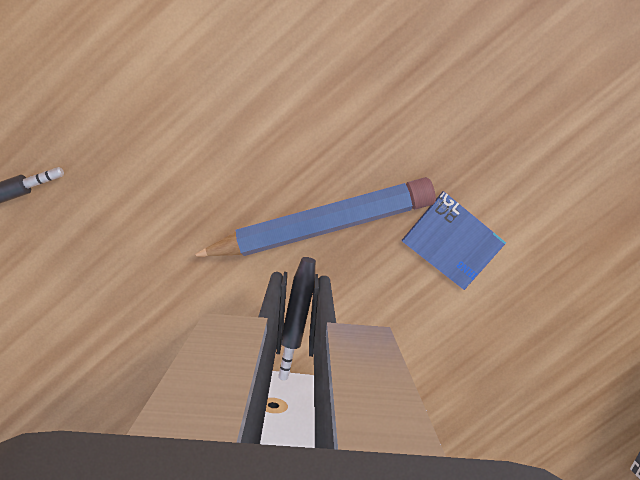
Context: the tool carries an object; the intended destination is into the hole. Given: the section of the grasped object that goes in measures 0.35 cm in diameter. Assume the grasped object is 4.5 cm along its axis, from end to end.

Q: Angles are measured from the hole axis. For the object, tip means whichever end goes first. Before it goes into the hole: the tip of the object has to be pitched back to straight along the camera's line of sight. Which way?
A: Toward the lens

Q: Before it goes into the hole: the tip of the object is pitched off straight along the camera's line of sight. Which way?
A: Away from the lens

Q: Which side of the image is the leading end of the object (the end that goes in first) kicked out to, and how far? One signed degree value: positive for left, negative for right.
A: 4°

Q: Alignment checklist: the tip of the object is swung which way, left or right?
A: left

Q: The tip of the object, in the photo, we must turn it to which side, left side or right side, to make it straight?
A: right

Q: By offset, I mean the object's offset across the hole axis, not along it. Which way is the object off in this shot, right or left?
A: It's off to the right.

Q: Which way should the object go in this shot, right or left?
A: It should go left.

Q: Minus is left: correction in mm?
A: -2.0 mm
